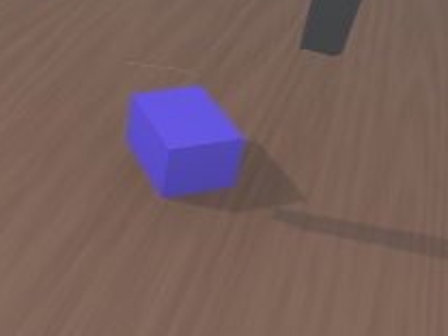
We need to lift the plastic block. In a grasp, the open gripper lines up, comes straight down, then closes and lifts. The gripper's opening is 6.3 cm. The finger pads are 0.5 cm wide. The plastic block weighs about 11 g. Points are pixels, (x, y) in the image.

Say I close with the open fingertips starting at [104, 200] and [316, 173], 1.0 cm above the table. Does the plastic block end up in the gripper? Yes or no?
No
